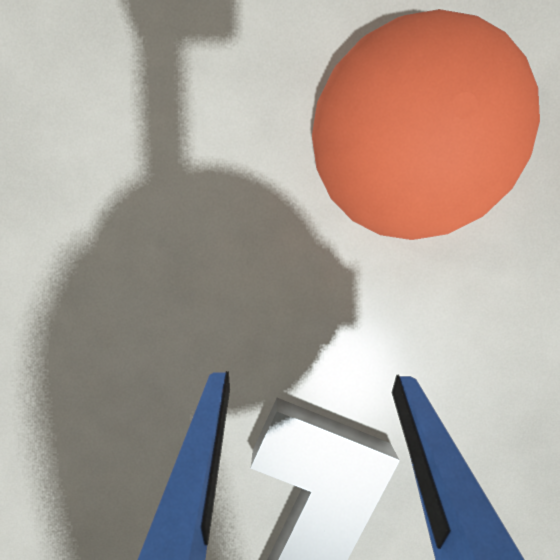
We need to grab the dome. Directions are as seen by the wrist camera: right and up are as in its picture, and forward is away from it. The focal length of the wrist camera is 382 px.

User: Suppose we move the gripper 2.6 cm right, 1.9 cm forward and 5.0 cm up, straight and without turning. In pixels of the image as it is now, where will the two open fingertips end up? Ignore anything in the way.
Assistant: (316, 209) and (454, 212)

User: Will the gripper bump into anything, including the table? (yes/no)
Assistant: yes
